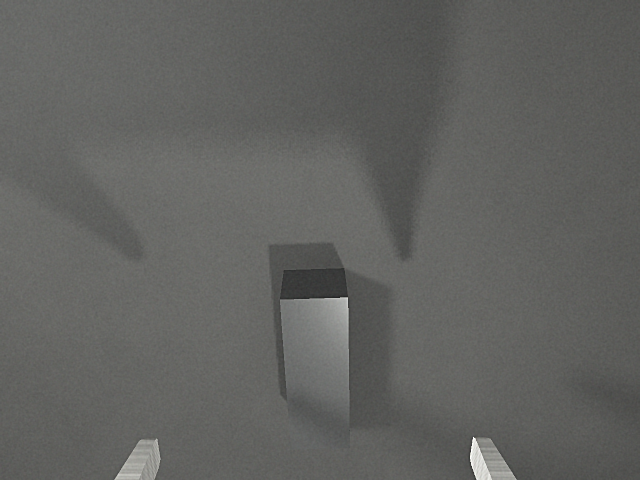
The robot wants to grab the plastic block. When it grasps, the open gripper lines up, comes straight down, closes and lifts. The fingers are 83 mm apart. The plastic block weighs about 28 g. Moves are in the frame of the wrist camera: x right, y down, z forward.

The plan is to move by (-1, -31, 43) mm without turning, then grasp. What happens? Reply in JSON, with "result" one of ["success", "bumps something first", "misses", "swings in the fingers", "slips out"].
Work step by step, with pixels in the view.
Open fingertips: (196, 308) and (432, 307)
Their height above the table: 12 mm
Way in: clear.
The fingers overlap it by 10 mm from their tips.
Width at the pads: 22 mm
Once gripped, the pads press on it head-on.
Weight: about 28 g
Center of mass: (317, 360), 23 mm horizontally from the middle of where it's gripped
The pads can hold that.
Answer: {"result": "success"}
